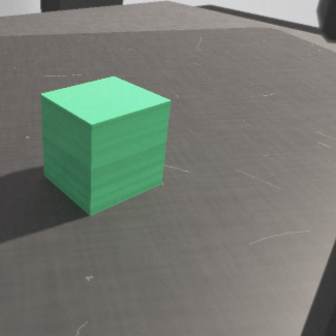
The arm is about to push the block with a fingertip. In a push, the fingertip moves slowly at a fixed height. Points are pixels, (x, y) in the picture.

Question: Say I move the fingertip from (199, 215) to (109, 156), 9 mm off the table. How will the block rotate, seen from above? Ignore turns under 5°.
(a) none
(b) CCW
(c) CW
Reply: b
